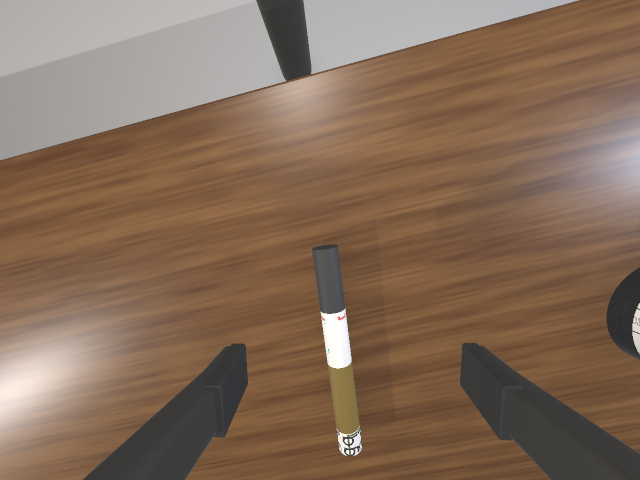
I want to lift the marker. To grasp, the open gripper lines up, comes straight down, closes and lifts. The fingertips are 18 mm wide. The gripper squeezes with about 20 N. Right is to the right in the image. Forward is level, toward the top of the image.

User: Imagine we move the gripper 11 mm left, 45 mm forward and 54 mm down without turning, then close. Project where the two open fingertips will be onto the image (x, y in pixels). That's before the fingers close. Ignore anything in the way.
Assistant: [252, 246] and [404, 244]

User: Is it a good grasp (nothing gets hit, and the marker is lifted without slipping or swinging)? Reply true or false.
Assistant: true

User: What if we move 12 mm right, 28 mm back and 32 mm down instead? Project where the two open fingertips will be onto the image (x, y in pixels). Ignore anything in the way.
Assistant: [286, 375] and [450, 375]

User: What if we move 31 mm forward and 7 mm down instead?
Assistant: [249, 293] and [457, 291]

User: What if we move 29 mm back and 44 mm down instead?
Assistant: [269, 364] and [421, 364]

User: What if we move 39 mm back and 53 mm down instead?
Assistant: [272, 370] and [416, 370]

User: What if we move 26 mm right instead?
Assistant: [304, 365] and [521, 365]

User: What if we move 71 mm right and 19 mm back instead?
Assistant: [401, 405] and [618, 406]
